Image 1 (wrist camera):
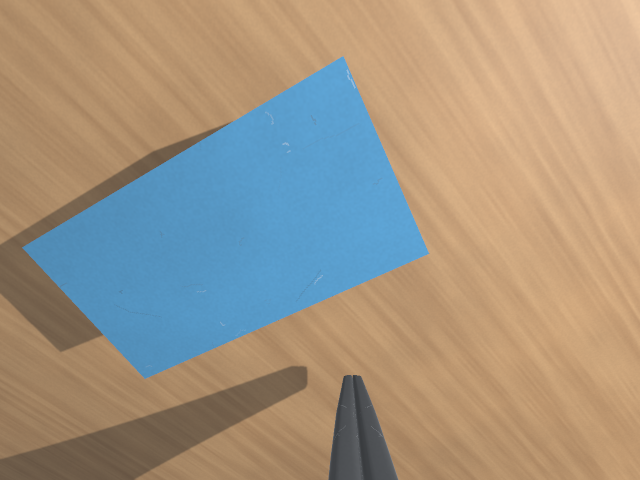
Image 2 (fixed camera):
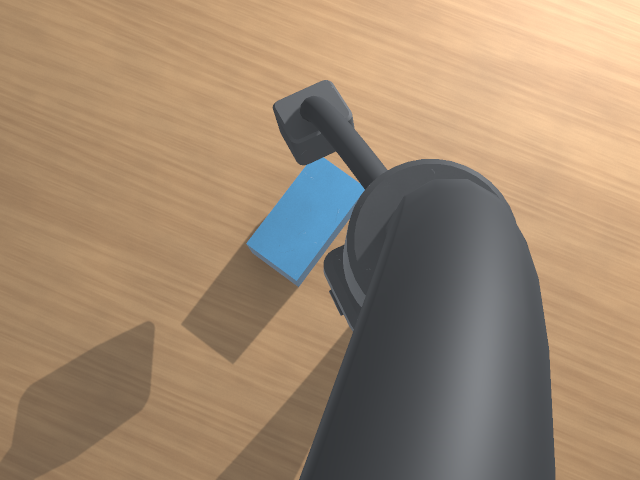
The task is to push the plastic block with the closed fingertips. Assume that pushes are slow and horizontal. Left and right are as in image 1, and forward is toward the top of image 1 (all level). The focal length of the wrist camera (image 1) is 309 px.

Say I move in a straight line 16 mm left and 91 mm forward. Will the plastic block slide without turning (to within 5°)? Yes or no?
No

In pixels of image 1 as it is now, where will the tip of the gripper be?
(303, 114)
